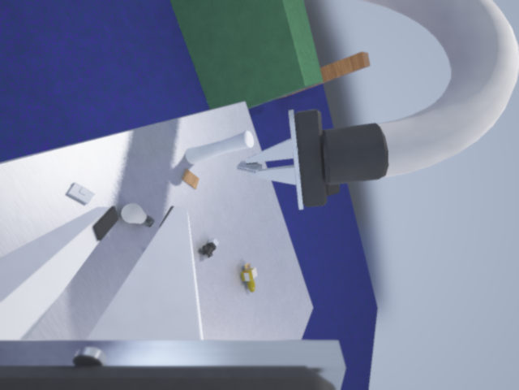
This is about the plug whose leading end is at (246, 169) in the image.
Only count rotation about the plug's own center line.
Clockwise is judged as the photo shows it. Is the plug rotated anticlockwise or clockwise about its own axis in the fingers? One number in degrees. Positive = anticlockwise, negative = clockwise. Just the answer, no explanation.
-14.3
